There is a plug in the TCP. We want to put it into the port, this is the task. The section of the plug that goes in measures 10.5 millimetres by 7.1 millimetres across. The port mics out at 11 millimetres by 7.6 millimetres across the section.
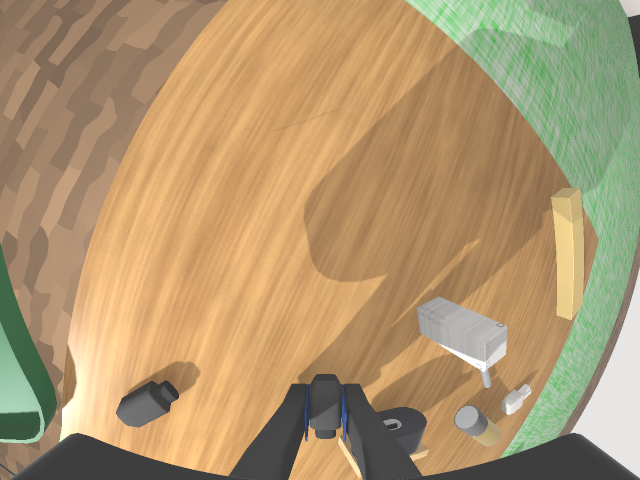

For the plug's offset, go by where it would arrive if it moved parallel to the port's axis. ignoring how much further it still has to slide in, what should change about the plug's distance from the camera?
make it farther
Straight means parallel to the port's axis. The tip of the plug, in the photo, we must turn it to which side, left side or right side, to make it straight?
left
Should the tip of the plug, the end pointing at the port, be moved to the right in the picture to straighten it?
No
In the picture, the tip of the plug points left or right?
right
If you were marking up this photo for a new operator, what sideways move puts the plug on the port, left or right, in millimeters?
Right, 33.0 mm
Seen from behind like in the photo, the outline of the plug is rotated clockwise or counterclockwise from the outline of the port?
clockwise
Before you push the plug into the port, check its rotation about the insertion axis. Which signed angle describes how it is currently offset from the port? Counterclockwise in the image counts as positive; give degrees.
-19.7°
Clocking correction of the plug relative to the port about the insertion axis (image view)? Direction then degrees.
CCW 19.7 deg
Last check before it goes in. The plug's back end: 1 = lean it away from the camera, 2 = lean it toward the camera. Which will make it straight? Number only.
2
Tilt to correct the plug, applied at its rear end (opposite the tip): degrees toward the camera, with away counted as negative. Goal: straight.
4.8°
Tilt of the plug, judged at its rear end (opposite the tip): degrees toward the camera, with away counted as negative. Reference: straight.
-4.8°
